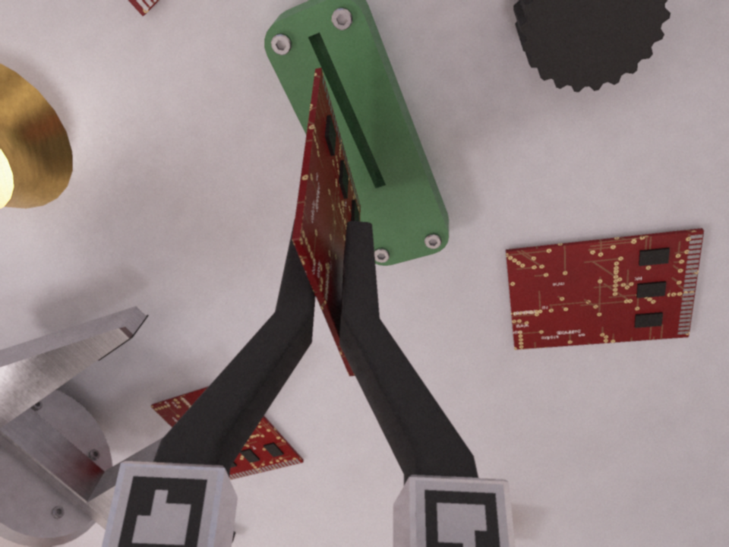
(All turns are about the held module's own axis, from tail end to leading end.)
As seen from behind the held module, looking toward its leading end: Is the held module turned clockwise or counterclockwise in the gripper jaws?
Counterclockwise
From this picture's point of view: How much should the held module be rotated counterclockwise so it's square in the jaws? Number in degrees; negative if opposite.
-17
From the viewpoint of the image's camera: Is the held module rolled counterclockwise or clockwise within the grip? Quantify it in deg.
Counterclockwise, 17°
